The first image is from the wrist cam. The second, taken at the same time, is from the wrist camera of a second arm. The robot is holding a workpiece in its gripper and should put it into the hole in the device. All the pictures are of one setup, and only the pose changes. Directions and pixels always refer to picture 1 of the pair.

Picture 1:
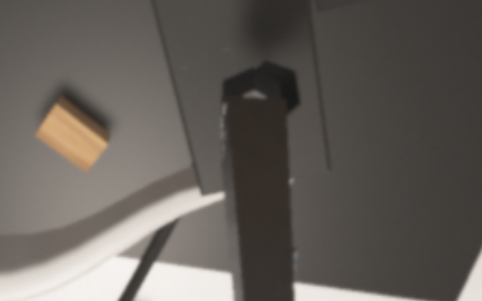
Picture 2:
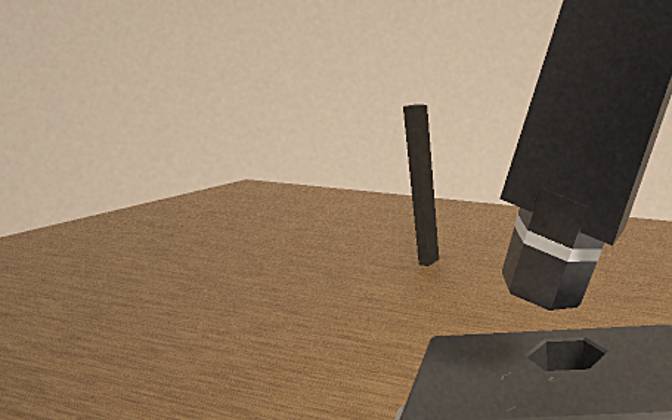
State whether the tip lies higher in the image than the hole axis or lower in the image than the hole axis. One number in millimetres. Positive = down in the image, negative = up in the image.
-3
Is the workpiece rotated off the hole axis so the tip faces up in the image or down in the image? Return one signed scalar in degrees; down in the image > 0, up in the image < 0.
-21
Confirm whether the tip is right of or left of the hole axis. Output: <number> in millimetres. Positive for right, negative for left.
-4

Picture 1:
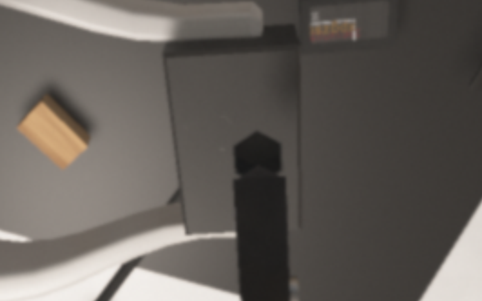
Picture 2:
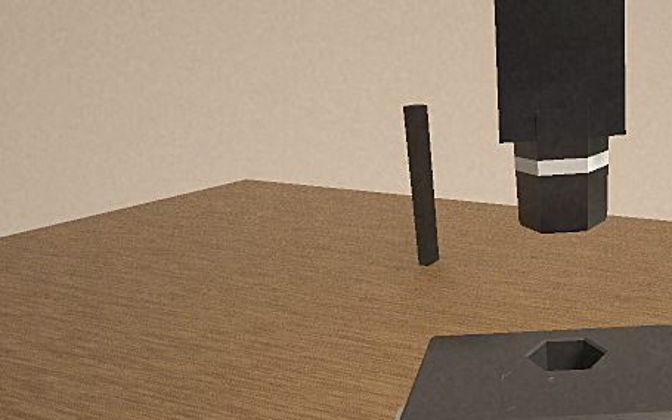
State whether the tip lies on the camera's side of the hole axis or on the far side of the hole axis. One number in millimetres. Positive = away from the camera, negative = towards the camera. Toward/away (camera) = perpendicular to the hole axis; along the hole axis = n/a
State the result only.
0
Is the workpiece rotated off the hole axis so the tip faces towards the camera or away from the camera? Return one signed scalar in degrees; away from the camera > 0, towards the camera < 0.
0
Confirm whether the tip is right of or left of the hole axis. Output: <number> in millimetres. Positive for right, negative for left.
0

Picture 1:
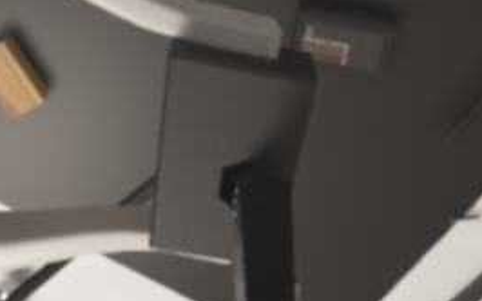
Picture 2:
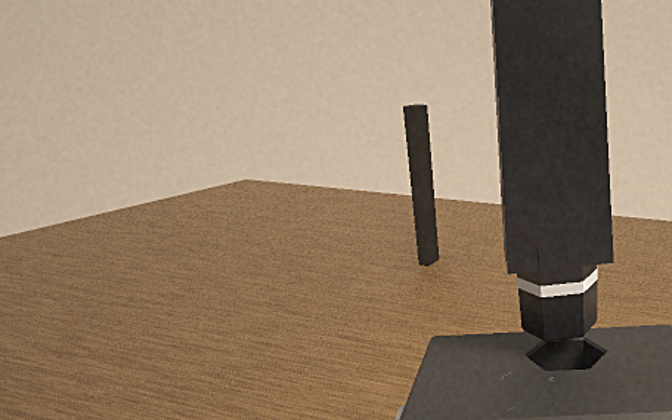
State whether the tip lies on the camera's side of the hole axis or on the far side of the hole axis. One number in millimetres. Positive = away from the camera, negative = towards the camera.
0
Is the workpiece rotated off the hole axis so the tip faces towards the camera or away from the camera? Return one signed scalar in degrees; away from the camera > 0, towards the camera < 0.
1
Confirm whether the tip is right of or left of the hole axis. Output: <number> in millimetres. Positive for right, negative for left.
3

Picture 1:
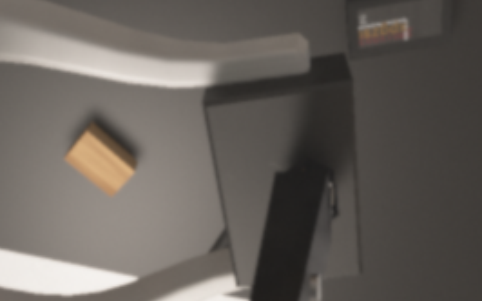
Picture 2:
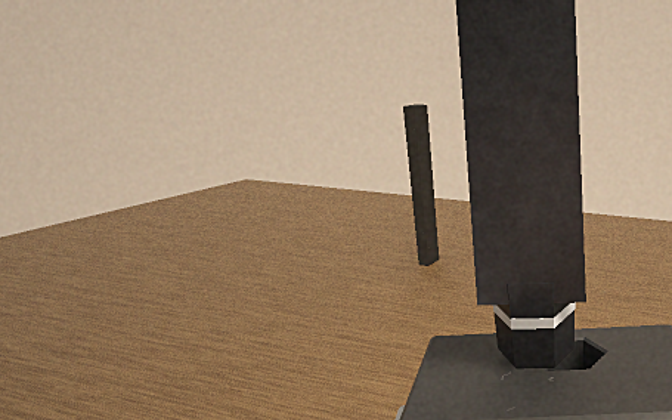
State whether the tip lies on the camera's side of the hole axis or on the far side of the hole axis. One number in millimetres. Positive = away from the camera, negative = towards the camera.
-5
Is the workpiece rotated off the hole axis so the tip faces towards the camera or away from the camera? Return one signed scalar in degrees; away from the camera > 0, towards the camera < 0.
0
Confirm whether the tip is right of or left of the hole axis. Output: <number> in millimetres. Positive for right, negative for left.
0
